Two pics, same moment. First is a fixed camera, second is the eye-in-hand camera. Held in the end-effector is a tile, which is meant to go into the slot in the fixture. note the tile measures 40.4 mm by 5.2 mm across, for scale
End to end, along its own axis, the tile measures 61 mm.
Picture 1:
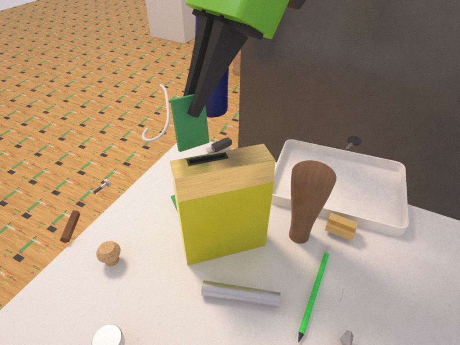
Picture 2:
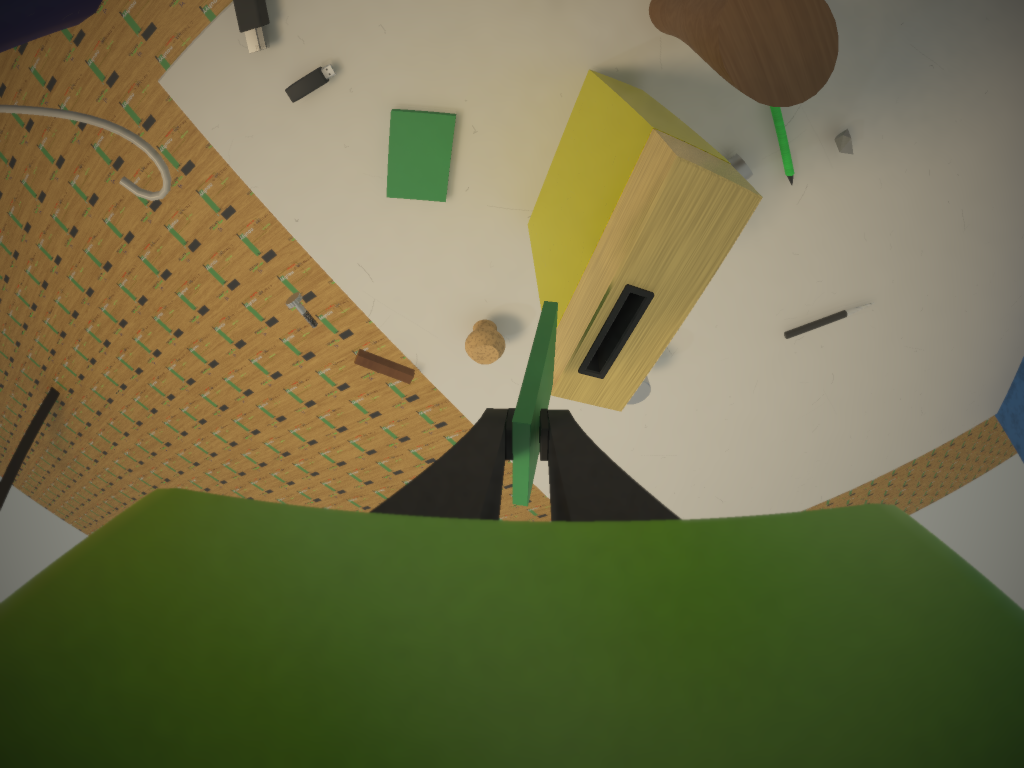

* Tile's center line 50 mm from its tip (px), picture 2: (527, 440)
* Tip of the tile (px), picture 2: (548, 344)
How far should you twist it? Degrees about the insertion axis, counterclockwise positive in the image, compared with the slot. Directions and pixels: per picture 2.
-18
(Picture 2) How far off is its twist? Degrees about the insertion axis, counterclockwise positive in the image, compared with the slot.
+18
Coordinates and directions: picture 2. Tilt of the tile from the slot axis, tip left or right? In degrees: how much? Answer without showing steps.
Right, 9°
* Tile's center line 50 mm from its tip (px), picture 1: (188, 106)
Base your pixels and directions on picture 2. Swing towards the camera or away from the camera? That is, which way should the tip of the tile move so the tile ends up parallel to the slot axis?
Towards
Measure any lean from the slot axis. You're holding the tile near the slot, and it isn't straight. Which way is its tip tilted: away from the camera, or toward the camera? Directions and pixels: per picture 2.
away
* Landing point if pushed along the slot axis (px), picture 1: (194, 148)
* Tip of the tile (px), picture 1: (194, 146)
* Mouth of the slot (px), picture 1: (207, 158)
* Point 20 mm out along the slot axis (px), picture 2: (621, 371)
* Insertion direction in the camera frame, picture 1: [0.02, 0.79, 0.62]
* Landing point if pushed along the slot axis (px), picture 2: (548, 339)
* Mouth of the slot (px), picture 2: (614, 336)
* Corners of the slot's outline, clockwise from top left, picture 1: (189, 160), (223, 153), (225, 156), (190, 163)
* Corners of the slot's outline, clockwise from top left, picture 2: (630, 293), (645, 298), (600, 373), (586, 369)
